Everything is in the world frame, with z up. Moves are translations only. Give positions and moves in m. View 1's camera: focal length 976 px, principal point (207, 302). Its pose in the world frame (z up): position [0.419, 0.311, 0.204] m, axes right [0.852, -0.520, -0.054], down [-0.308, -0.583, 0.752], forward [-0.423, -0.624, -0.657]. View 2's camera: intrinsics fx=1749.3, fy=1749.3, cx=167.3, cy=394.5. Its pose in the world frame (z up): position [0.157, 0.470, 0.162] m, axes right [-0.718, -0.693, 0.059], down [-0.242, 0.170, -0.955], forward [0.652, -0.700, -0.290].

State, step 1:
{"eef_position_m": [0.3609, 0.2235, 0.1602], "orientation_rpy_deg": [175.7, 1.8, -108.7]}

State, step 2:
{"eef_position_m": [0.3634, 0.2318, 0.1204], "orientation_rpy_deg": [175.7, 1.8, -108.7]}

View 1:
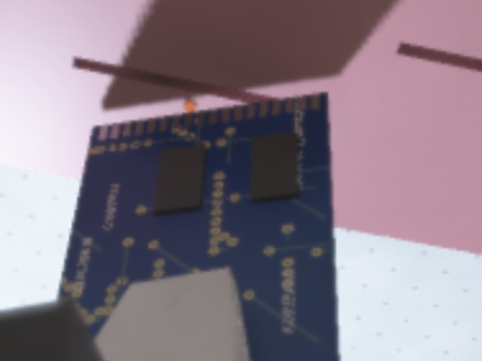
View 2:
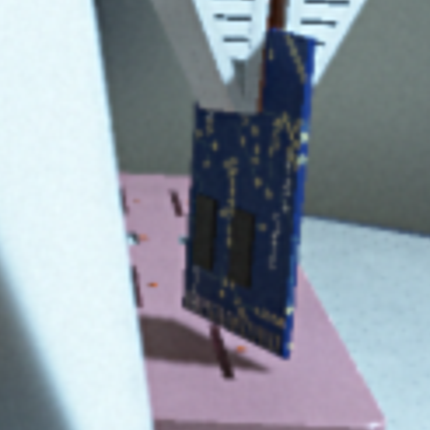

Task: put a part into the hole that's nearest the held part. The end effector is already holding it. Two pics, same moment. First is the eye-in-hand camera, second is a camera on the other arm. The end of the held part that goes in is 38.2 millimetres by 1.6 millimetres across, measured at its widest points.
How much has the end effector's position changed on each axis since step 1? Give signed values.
[0.0025, 0.0083, -0.0398]
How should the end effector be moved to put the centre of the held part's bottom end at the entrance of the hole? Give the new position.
[0.3630, 0.2356, 0.1178]
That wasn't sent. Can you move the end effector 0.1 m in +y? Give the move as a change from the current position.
[0.0000, 0.1000, 0.0000]
